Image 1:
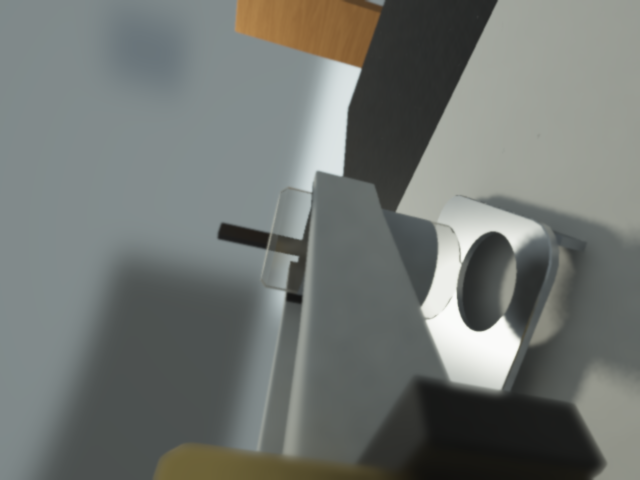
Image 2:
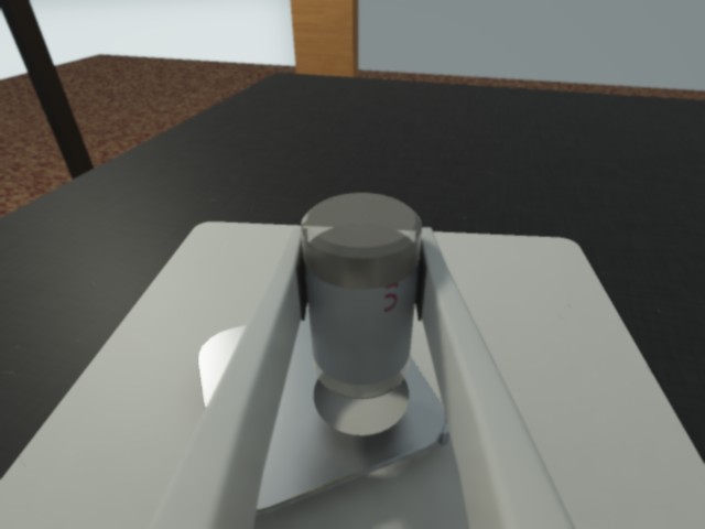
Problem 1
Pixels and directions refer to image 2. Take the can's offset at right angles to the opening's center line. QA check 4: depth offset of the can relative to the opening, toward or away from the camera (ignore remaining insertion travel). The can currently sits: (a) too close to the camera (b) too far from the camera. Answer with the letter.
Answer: a
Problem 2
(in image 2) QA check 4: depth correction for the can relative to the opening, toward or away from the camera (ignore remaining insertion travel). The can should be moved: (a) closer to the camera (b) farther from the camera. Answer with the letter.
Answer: b
